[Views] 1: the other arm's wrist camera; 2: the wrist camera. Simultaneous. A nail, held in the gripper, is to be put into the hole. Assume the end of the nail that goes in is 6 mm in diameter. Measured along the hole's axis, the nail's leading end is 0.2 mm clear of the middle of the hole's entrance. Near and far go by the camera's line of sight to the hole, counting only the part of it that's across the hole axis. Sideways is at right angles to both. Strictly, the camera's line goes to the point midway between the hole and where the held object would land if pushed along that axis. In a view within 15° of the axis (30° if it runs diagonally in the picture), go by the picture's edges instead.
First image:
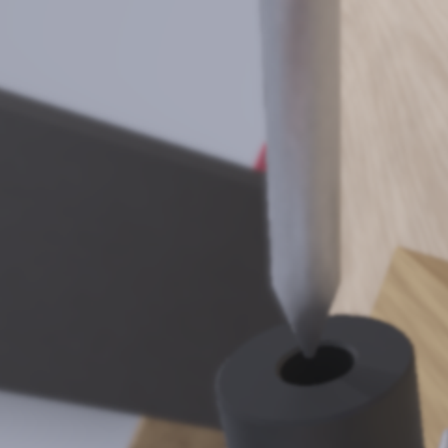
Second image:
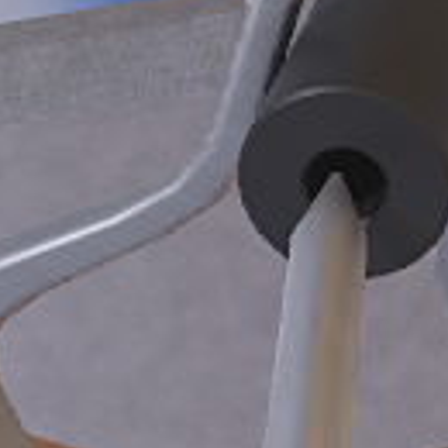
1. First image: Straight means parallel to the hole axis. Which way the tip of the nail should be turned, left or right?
It should be turned to the right.
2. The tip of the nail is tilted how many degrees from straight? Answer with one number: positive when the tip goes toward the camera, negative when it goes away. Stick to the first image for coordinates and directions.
-10.6°
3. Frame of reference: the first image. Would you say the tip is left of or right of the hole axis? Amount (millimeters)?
left, 0.6 mm
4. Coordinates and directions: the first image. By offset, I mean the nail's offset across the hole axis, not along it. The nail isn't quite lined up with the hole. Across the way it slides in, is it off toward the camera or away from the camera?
away
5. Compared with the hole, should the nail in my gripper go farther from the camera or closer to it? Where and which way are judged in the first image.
It should go closer to the camera.
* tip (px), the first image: (309, 354)
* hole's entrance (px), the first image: (317, 362)
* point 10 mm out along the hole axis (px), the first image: (302, 267)
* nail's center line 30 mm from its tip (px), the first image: (301, 65)
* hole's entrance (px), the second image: (345, 187)
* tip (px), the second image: (337, 175)
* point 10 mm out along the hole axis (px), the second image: (323, 245)
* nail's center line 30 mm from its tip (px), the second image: (309, 434)
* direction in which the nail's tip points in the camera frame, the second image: [-0.09, -0.63, 0.77]
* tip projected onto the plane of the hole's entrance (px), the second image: (337, 174)
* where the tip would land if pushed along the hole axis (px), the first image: (309, 356)
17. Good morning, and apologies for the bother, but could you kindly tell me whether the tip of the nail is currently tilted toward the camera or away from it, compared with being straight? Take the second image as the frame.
Toward
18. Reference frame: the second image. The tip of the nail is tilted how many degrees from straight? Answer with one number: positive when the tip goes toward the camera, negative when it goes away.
+7.9°
